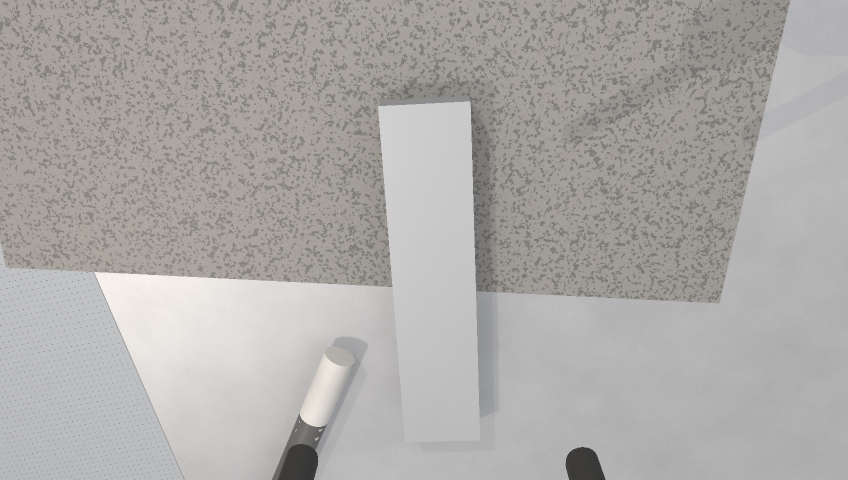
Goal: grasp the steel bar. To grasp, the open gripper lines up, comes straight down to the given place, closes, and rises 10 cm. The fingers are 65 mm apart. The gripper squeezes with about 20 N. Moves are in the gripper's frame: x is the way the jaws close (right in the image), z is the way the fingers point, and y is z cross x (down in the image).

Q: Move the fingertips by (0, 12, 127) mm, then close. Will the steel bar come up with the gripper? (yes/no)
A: no
